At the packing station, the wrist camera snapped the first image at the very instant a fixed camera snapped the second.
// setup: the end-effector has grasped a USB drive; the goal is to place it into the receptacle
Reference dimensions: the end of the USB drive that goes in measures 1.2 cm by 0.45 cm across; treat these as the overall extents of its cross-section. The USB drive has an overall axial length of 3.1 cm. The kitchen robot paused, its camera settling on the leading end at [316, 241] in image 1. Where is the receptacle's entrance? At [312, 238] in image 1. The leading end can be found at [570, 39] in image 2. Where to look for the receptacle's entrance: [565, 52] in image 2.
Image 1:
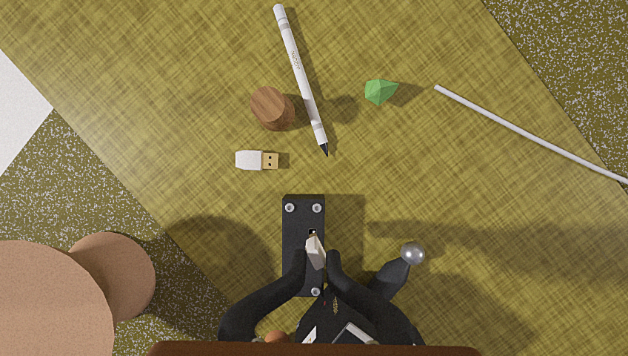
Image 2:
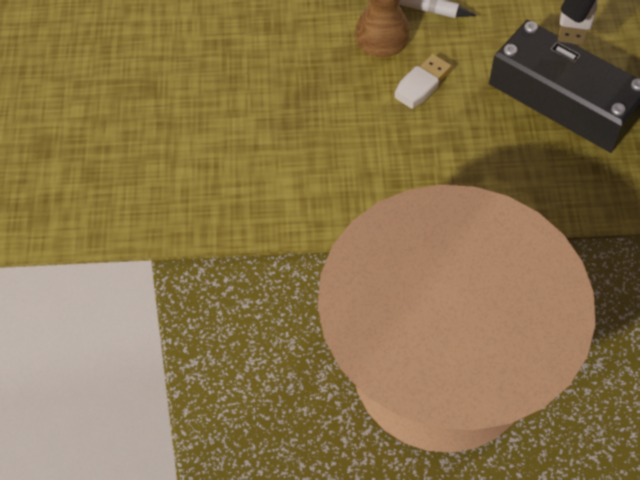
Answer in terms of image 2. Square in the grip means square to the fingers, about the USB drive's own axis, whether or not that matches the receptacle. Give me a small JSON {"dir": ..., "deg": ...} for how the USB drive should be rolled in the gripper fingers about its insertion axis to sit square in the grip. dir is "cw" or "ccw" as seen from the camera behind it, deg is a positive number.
{"dir": "cw", "deg": 27.0}
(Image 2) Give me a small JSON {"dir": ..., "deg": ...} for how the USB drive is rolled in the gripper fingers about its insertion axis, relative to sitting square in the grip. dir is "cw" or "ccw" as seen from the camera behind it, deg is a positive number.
{"dir": "ccw", "deg": 27.0}
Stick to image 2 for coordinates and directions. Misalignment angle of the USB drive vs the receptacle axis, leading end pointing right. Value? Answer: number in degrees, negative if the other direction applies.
0.0
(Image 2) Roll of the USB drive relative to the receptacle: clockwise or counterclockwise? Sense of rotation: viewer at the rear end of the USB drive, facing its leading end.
Counterclockwise
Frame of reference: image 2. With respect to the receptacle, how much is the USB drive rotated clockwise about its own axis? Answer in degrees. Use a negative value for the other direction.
-27.0
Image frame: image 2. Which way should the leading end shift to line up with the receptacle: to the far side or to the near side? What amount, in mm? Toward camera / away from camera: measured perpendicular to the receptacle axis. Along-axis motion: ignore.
2.4 mm to the near side
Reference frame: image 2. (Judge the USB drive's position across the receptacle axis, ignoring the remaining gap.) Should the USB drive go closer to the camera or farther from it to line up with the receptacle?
Closer
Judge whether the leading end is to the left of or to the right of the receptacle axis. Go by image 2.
Right
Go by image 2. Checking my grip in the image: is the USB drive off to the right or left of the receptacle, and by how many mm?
Right, 0.8 mm
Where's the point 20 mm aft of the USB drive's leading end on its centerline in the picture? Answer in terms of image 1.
[316, 252]
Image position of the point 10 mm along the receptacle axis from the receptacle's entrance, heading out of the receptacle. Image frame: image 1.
[312, 243]
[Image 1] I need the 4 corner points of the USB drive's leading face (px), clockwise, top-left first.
[309, 234], [315, 231], [323, 247], [317, 250]
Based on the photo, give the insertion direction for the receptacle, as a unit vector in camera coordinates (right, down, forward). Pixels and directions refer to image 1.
[0.01, -0.09, 1.00]
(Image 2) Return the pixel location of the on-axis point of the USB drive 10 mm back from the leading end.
[574, 25]
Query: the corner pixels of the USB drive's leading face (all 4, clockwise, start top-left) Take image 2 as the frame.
[558, 34], [583, 38], [583, 45], [557, 41]
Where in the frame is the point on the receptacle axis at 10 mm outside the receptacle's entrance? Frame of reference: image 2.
[569, 37]
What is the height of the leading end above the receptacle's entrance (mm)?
6.3
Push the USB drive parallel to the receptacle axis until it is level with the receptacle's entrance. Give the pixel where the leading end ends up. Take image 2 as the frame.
[568, 48]
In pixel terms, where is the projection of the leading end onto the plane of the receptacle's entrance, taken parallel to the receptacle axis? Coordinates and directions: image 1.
[316, 238]
